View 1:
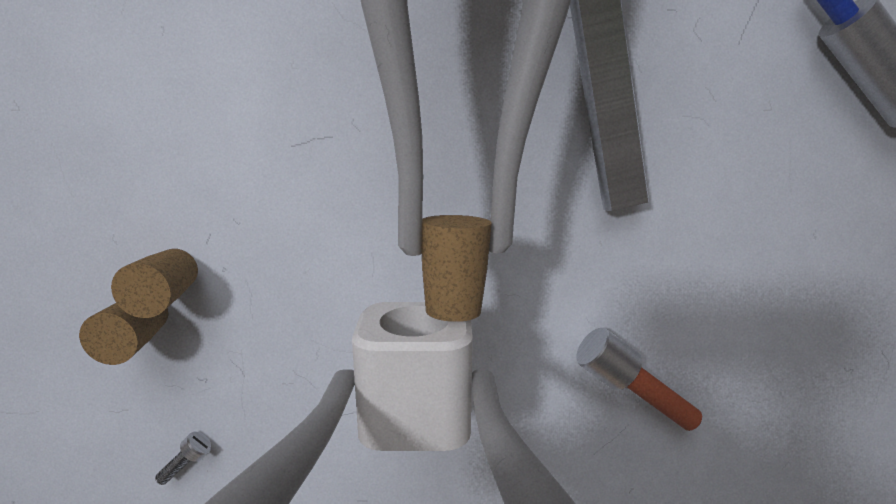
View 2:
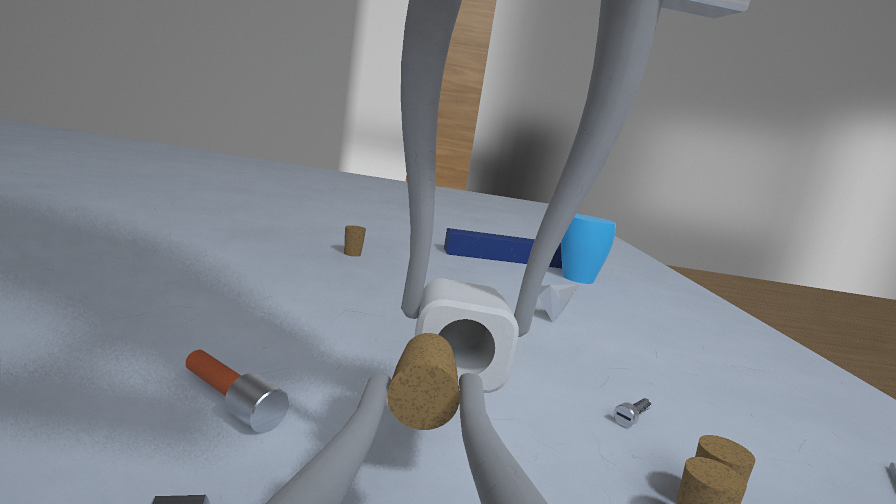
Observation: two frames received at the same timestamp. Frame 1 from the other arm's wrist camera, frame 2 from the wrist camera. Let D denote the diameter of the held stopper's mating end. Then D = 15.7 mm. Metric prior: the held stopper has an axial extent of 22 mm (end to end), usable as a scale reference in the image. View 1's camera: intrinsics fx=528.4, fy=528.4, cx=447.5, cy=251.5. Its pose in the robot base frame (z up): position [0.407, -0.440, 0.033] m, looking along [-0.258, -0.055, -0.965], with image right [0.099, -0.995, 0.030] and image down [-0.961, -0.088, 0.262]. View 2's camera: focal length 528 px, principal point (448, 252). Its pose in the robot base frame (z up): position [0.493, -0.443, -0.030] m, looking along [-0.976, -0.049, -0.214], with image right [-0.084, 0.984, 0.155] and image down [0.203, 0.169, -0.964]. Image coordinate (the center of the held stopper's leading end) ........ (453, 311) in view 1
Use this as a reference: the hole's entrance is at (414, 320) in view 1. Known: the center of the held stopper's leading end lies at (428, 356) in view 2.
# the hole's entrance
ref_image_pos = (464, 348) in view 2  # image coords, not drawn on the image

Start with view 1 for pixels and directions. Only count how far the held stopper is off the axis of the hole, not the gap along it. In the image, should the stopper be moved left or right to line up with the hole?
Left
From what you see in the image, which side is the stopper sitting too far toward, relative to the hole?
The right
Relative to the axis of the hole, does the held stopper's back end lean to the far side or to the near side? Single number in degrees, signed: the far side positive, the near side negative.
4
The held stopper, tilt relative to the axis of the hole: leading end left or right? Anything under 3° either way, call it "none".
none
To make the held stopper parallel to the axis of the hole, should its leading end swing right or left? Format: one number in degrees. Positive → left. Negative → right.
-2
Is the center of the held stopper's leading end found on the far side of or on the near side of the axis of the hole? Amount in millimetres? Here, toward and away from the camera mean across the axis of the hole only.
3.4 mm to the far side
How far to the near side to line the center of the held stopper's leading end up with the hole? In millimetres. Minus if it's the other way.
3.4
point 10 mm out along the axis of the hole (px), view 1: (413, 281)
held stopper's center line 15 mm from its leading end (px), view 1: (455, 251)
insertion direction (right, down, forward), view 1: [0.00, 0.95, 0.32]
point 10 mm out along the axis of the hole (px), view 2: (467, 362)
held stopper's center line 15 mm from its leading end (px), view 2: (425, 382)
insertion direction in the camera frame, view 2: [-0.03, -0.16, 0.99]
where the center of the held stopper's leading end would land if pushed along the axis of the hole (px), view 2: (428, 355)
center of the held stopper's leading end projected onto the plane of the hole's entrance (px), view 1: (453, 313)
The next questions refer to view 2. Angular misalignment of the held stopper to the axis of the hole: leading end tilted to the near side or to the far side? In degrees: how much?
4° to the near side
